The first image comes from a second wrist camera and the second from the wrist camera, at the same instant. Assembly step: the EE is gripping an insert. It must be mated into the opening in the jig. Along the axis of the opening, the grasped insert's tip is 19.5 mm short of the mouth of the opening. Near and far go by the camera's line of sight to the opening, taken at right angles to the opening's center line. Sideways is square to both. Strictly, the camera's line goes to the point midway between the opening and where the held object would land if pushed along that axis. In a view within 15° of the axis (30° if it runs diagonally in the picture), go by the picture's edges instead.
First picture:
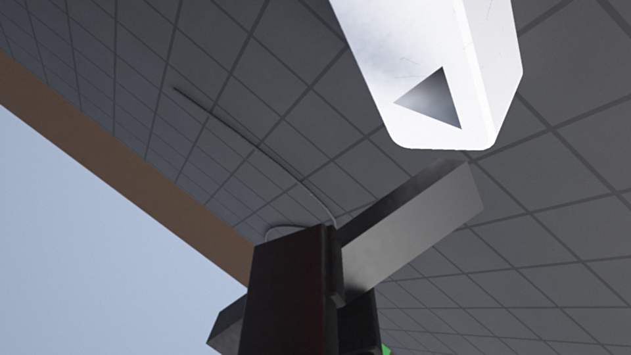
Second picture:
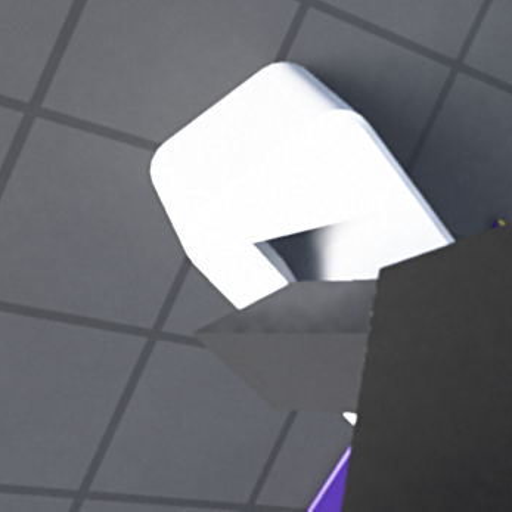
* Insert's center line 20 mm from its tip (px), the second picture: (356, 341)
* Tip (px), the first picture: (462, 176)
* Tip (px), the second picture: (253, 340)
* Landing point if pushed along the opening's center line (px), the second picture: (221, 278)
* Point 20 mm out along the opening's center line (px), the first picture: (403, 149)
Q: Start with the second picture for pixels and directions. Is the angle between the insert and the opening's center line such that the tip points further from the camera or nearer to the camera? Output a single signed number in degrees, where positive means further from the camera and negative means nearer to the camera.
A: 8
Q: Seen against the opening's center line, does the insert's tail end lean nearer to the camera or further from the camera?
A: Nearer
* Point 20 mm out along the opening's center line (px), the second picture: (363, 318)
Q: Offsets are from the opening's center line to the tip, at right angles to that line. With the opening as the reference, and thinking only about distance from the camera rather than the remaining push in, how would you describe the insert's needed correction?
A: Further from the camera
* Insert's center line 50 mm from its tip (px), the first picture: (300, 289)
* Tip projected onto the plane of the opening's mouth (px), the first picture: (485, 125)
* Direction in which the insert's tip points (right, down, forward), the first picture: [0.82, -0.57, 0.00]
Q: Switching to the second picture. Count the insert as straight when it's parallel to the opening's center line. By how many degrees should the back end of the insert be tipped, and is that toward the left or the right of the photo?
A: 34°, toward the left.
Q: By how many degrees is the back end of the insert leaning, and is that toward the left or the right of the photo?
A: 34°, toward the right.
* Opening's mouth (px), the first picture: (431, 100)
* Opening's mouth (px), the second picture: (320, 260)
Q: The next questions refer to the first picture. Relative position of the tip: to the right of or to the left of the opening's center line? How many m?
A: Right, 0.016 m
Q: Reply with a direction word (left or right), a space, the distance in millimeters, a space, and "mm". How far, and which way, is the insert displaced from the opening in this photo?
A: right 16 mm
